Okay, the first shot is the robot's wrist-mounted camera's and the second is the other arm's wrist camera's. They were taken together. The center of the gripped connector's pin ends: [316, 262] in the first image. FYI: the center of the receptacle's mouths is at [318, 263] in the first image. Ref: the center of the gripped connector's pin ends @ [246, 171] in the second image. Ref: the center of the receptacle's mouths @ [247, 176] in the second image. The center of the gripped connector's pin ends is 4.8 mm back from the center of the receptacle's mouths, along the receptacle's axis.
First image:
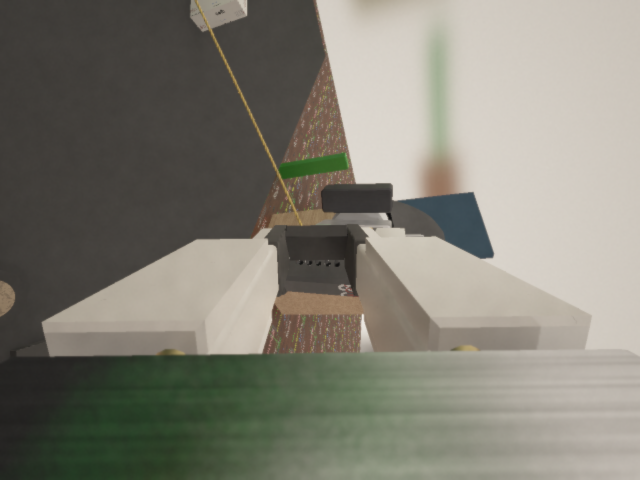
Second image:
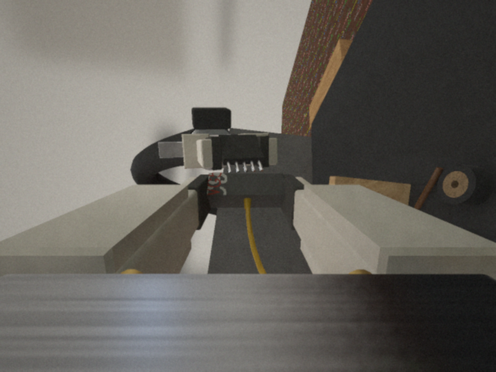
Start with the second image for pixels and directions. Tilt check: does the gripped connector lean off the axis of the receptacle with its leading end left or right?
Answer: Right
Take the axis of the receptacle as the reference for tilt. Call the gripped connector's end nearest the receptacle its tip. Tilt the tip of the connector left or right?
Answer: Left
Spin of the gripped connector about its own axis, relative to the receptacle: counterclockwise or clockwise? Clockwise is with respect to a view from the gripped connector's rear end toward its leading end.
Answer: Counterclockwise
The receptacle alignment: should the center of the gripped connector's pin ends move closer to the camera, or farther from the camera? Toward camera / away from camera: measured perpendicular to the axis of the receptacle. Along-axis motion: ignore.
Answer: Closer
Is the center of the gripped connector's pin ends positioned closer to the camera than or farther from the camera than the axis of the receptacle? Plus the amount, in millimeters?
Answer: Farther, 2 mm
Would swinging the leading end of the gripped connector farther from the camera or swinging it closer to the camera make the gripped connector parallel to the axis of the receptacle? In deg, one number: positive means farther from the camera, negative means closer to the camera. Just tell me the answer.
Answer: 4
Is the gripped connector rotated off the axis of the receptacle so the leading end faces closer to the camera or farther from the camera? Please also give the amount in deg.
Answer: Closer, 4°
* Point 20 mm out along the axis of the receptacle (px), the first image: [310, 242]
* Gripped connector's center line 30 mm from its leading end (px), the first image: [316, 232]
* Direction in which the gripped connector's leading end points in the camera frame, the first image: [0.00, 0.49, 0.87]
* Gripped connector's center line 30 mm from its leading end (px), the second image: [237, 138]
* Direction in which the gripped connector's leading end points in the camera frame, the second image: [0.21, 0.80, -0.56]
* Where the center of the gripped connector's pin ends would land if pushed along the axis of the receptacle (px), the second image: [246, 178]
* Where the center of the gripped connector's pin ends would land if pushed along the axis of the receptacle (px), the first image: [318, 266]
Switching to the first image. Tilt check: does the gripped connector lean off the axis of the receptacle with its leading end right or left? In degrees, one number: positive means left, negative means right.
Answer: 9
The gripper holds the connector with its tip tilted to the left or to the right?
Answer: The tip is tilted to the left.
